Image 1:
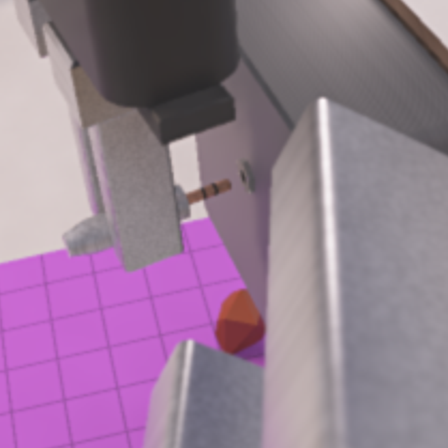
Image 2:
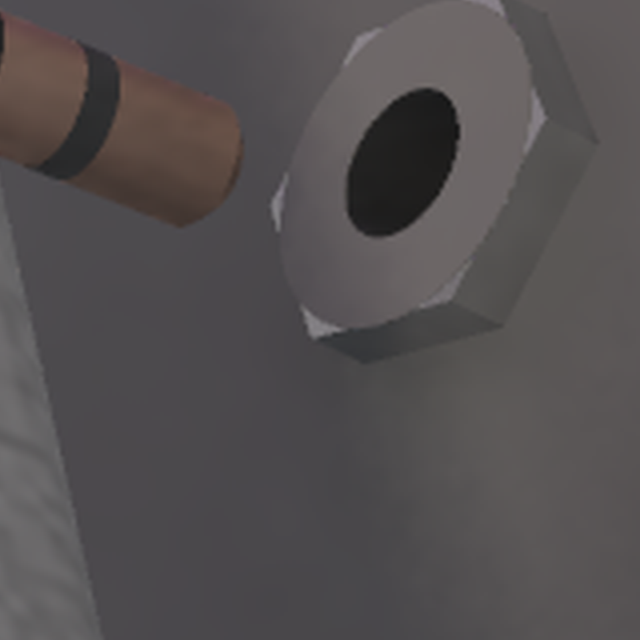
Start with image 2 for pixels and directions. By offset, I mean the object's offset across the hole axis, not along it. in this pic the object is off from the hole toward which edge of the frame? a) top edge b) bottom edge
b

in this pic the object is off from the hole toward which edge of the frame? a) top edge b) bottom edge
b

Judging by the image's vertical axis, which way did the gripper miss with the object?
Down

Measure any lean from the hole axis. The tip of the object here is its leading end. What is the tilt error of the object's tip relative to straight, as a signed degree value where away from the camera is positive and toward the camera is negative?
-3°

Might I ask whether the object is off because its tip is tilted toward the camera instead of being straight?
Yes

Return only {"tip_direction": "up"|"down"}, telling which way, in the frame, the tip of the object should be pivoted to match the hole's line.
{"tip_direction": "down"}
